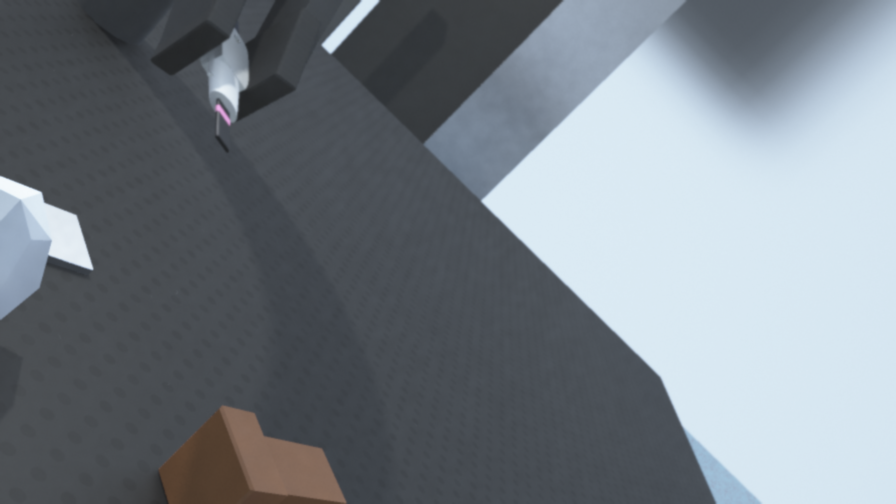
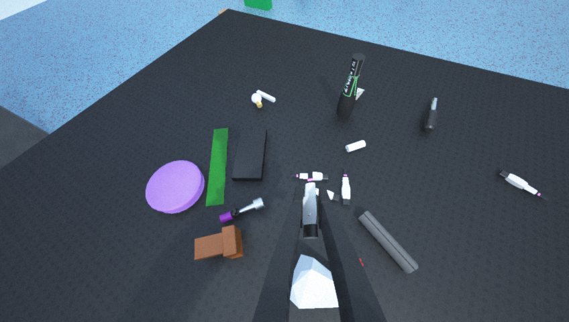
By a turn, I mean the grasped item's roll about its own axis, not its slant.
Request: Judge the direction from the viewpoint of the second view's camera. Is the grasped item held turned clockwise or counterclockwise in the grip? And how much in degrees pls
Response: 20.2° counterclockwise
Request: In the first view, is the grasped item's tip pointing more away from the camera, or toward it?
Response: Toward
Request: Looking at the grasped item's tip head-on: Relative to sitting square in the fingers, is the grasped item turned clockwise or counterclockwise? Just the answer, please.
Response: Clockwise
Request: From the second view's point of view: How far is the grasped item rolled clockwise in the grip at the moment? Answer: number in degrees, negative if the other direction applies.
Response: -20.2
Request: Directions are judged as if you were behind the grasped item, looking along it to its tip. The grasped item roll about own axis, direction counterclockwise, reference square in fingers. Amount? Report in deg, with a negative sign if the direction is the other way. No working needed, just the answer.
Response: +20.2
